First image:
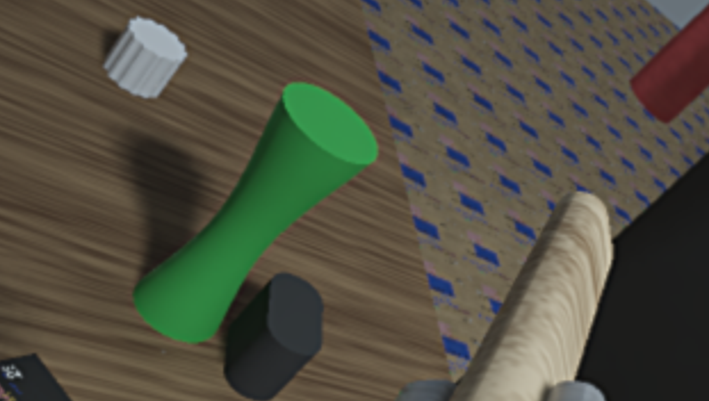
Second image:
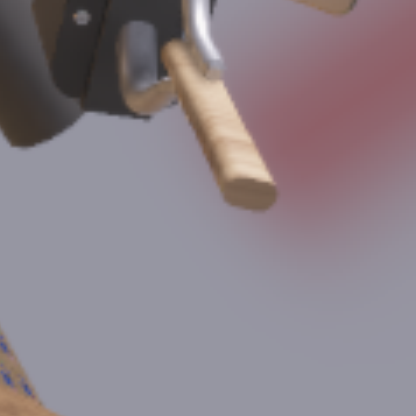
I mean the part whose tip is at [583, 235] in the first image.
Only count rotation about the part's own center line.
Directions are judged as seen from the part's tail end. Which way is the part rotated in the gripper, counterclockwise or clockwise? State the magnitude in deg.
4.9° counterclockwise

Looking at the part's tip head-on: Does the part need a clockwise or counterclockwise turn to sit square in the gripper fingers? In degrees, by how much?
4.9° counterclockwise

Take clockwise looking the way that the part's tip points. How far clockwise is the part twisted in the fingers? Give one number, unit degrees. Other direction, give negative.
-4.9
